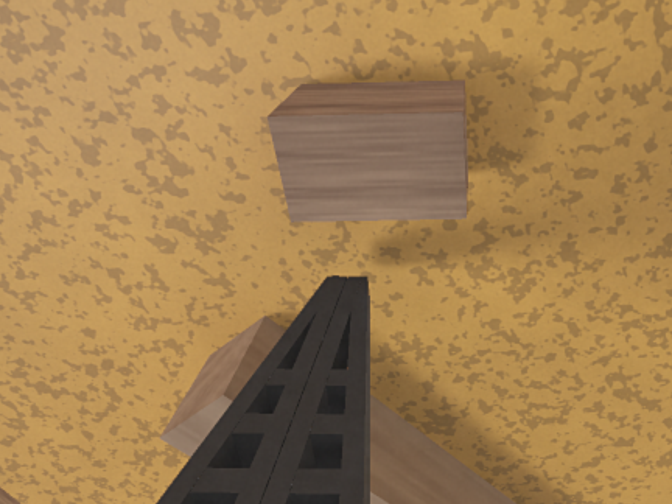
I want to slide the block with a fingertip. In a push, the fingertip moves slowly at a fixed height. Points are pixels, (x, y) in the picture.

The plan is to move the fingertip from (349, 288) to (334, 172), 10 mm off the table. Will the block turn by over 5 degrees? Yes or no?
Yes
